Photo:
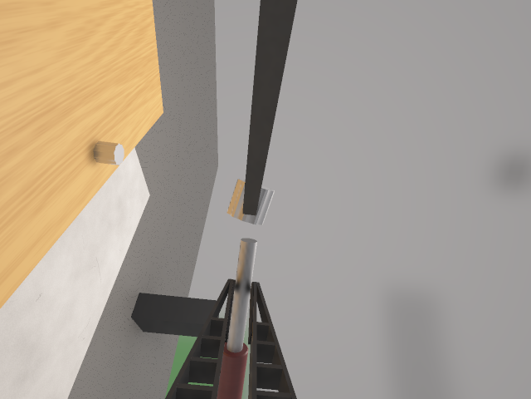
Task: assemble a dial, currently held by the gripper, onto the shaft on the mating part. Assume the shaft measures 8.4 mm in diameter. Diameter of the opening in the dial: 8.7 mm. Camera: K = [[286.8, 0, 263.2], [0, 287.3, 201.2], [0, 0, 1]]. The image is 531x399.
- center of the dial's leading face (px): [245, 217]
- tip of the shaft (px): [249, 240]
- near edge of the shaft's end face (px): [248, 242]
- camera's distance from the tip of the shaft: 14.7 cm
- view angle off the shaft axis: 75 degrees
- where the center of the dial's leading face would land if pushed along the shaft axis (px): [242, 238]

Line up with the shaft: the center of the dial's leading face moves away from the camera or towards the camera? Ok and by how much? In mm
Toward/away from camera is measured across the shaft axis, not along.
1.2 mm towards

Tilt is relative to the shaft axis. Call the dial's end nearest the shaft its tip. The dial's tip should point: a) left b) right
b

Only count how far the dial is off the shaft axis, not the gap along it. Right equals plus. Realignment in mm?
3.4 mm

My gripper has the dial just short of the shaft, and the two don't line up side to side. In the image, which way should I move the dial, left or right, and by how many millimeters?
Right, 3.4 mm
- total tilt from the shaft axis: 11 degrees
